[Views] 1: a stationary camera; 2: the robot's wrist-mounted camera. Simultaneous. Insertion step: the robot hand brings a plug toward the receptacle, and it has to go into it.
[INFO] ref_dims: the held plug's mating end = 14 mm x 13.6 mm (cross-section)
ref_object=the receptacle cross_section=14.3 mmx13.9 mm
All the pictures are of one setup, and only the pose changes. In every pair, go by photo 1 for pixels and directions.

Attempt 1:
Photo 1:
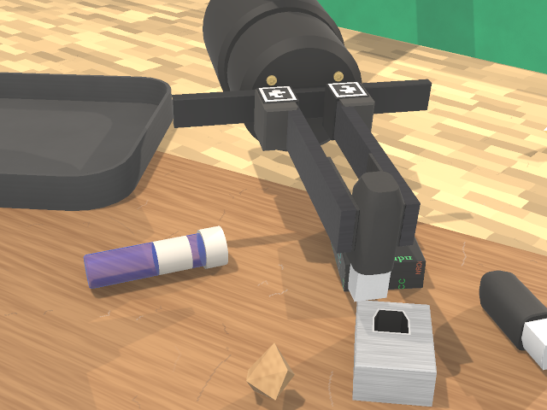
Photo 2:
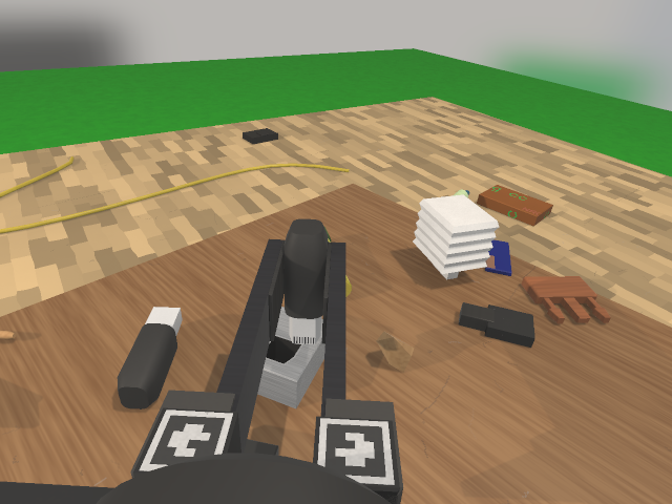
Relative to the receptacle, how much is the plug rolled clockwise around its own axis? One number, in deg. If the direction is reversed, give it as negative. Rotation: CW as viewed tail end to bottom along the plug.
-20
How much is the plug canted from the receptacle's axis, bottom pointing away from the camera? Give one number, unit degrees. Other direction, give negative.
4
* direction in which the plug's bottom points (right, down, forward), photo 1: [-0.04, 0.83, 0.56]

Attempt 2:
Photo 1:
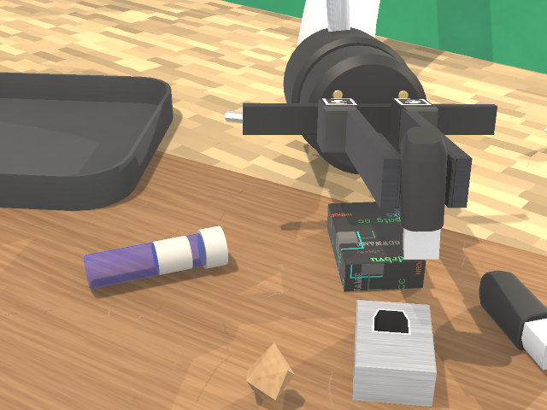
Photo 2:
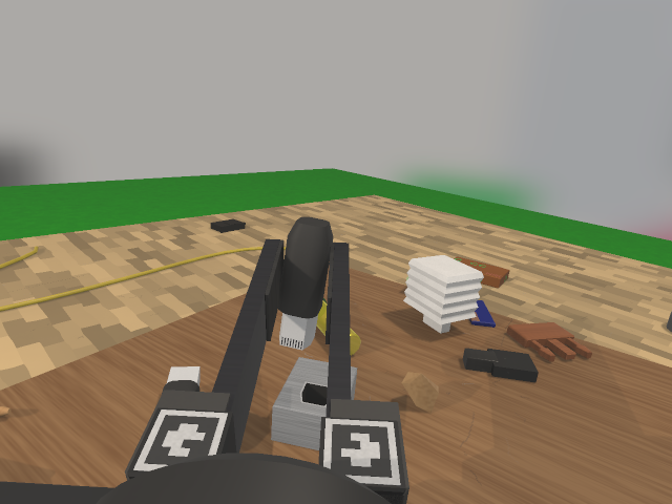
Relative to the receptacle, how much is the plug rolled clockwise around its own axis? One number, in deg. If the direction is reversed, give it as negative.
-1
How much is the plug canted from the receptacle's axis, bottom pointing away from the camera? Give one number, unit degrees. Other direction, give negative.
3
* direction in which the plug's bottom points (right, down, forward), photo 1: [0.08, 0.84, 0.53]

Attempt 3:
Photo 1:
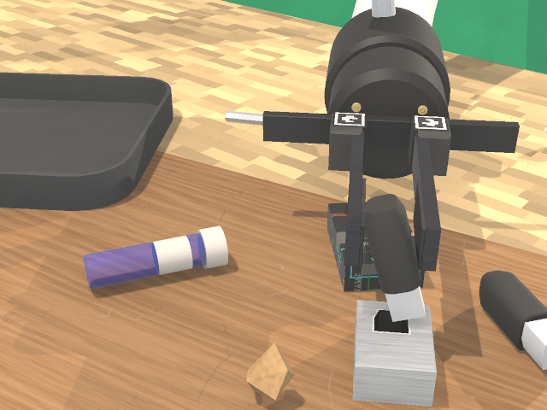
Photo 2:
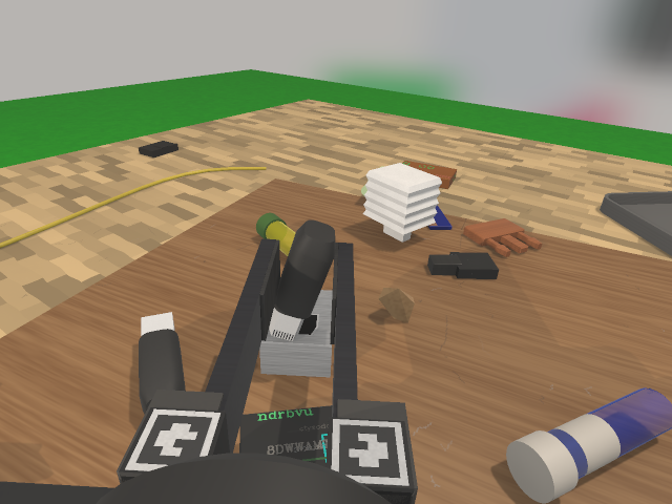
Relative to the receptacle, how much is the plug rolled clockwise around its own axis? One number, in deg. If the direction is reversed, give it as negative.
0
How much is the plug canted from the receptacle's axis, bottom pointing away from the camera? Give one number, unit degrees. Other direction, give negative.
0
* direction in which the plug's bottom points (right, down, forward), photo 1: [0.28, 0.86, 0.42]

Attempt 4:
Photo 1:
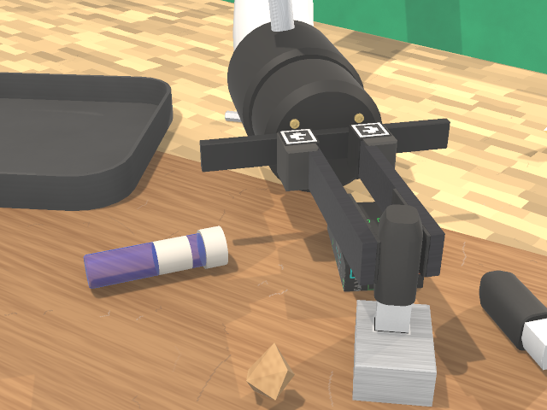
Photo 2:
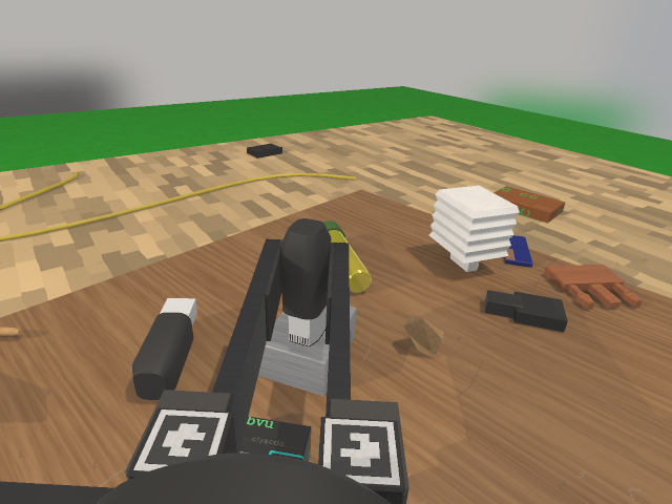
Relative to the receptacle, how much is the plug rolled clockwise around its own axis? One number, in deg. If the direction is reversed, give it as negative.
0
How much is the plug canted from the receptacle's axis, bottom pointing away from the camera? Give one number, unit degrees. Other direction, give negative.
0
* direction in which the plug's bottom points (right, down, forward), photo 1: [0.00, 0.87, 0.50]
